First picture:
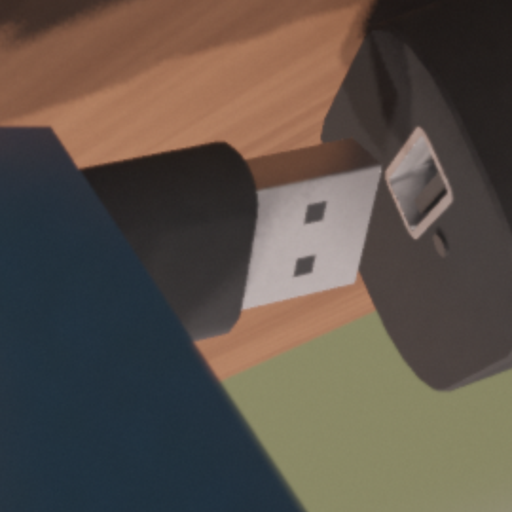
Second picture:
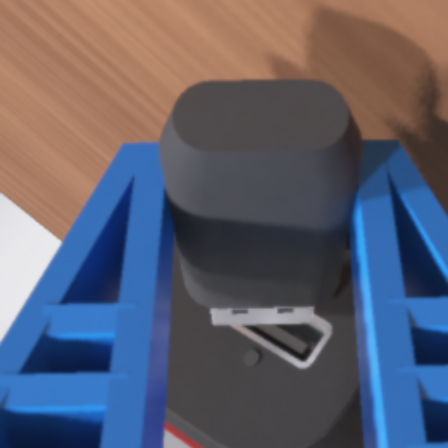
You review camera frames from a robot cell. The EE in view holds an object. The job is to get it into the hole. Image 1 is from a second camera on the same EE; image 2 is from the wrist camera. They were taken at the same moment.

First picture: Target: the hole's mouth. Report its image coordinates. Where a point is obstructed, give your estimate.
(417, 185)
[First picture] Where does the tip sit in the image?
(355, 211)
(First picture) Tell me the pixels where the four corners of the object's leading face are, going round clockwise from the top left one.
(353, 135), (384, 163), (356, 284), (327, 254)
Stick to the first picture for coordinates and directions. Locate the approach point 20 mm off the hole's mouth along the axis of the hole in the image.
(190, 269)
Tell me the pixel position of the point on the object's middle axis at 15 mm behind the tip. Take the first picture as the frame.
(193, 246)
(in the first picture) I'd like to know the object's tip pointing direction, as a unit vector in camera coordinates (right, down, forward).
[0.94, -0.21, 0.28]
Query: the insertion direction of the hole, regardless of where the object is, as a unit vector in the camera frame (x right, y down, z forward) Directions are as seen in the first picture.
[0.94, -0.35, -0.02]
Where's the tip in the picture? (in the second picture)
(262, 306)
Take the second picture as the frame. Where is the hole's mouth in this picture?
(276, 322)
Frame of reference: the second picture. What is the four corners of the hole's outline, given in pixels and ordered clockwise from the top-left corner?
(250, 283), (328, 329), (305, 364), (227, 316)
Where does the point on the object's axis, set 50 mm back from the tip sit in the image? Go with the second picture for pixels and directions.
(261, 131)
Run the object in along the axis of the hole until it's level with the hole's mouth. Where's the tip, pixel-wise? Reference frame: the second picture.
(275, 324)
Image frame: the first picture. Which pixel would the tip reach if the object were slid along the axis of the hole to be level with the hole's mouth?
(418, 187)
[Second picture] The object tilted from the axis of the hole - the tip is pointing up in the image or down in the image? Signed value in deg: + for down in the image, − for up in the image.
-7
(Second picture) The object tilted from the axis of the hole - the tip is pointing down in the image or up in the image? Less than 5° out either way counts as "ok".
up
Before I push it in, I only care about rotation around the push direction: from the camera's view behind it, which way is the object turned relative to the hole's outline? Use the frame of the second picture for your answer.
Counterclockwise
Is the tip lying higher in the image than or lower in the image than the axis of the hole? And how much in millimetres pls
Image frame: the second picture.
lower, 0.2 mm
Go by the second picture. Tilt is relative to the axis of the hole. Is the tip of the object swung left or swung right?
It's swung left.
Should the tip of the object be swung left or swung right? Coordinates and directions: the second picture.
It should be swung right.
